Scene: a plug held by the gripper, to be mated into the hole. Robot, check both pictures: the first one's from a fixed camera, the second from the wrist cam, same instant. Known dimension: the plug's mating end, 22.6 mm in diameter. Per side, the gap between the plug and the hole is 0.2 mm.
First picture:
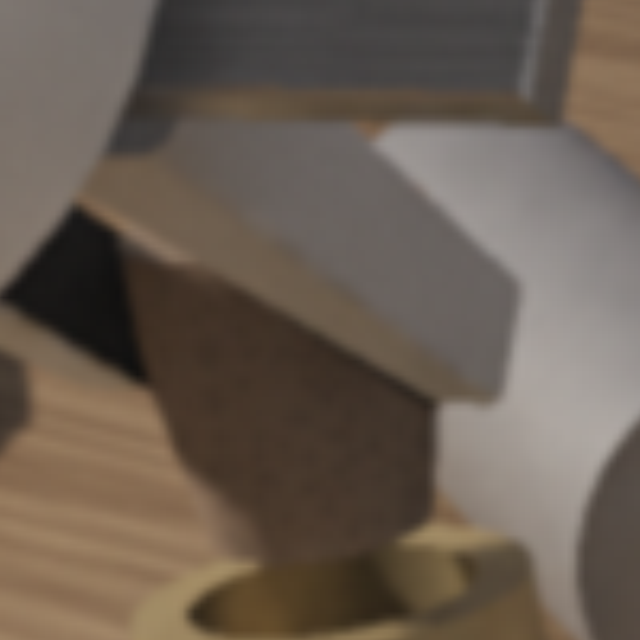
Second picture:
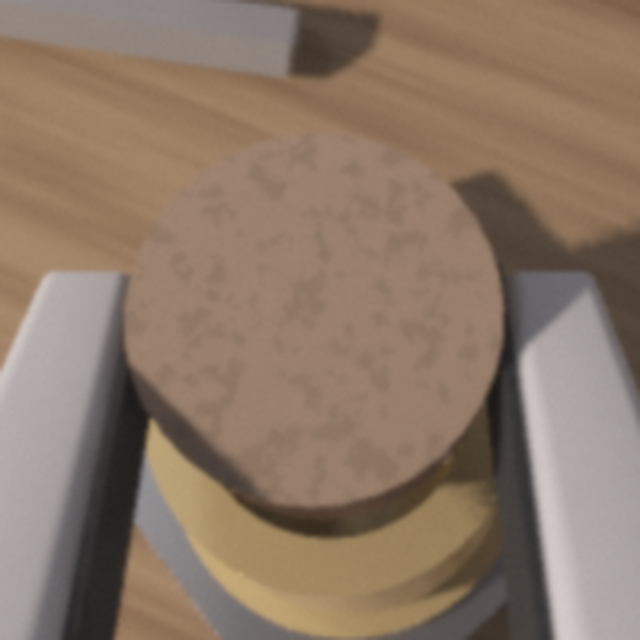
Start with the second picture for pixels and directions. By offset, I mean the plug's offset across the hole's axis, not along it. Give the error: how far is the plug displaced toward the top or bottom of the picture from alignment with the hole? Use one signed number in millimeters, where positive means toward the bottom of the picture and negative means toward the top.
+0.8 mm
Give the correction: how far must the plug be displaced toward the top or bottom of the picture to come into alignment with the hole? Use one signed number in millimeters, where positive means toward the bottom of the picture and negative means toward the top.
-0.8 mm
